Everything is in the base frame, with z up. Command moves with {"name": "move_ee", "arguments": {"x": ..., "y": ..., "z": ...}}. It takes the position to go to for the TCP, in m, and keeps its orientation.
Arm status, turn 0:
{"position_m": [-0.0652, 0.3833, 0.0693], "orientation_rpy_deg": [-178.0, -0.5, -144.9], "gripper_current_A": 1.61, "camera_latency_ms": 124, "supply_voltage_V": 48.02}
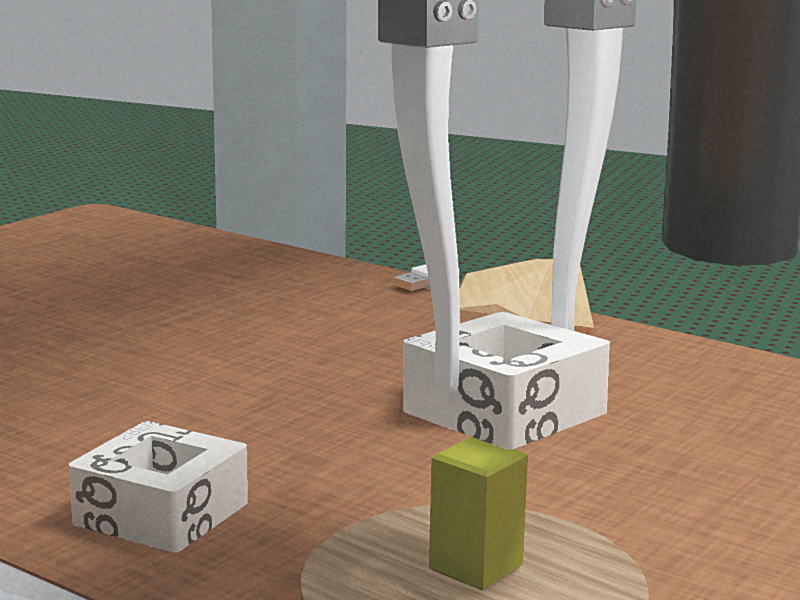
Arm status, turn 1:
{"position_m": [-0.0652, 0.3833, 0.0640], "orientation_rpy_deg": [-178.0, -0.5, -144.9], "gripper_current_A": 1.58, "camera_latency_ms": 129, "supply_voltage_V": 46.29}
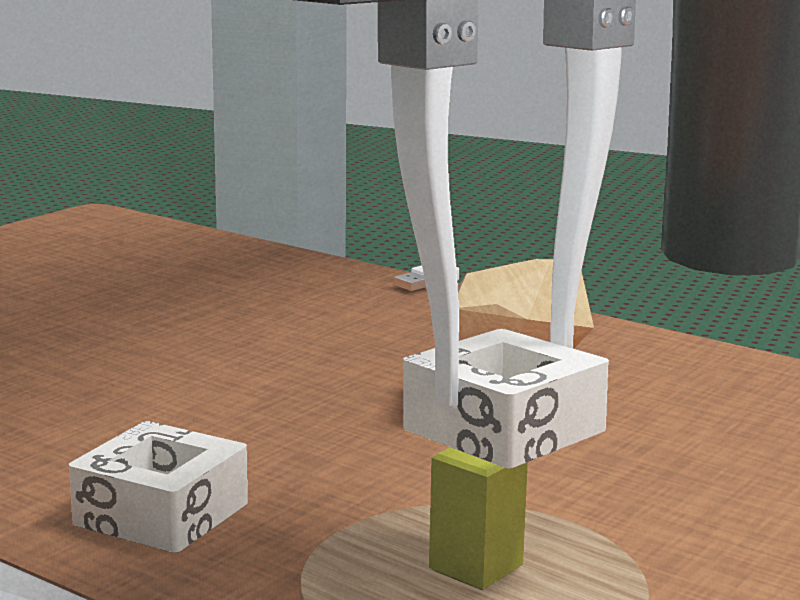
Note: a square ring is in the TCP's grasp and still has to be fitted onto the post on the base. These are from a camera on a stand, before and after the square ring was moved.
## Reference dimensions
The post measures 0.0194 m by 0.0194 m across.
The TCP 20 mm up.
{"name": "move_ee", "arguments": {"x": -0.0652, "y": 0.3833, "z": 0.0840}}
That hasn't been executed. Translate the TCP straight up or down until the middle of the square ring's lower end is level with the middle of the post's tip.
{"name": "move_ee", "arguments": {"x": -0.0652, "y": 0.3833, "z": 0.0567}}
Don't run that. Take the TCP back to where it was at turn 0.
{"name": "move_ee", "arguments": {"x": -0.0652, "y": 0.3833, "z": 0.0693}}
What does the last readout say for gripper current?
1.58 A
